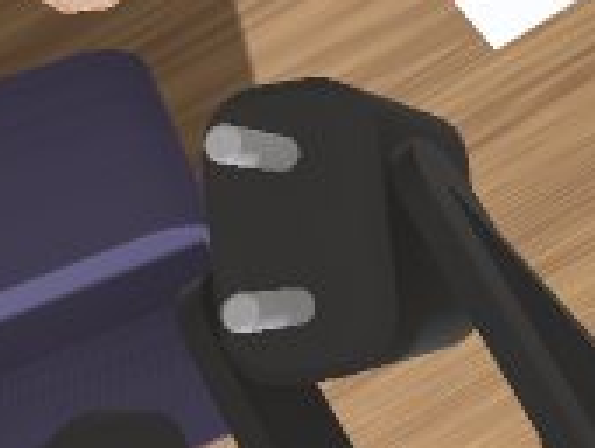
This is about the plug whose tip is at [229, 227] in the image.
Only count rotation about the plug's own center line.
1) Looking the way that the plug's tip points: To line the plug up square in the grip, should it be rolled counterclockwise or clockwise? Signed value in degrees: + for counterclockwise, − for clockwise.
-24
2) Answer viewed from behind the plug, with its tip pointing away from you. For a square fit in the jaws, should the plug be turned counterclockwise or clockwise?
clockwise
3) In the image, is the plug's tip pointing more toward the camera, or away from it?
toward
